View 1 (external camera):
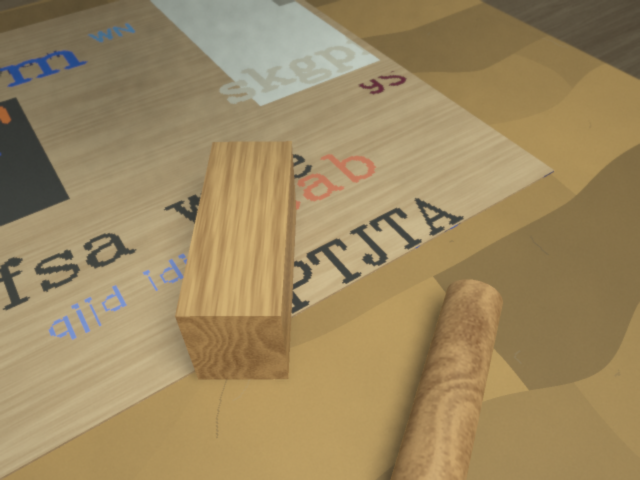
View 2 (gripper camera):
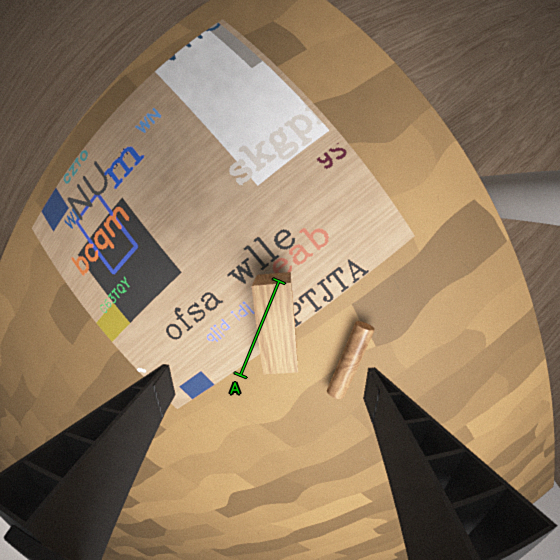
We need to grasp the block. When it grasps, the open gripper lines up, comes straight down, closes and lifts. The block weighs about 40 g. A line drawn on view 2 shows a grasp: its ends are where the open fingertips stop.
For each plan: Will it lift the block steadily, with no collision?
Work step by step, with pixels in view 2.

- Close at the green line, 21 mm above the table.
Open fingertips: (240, 375) and (278, 281)
Way in: a finger hits the block at (289, 290).
Answer: No.
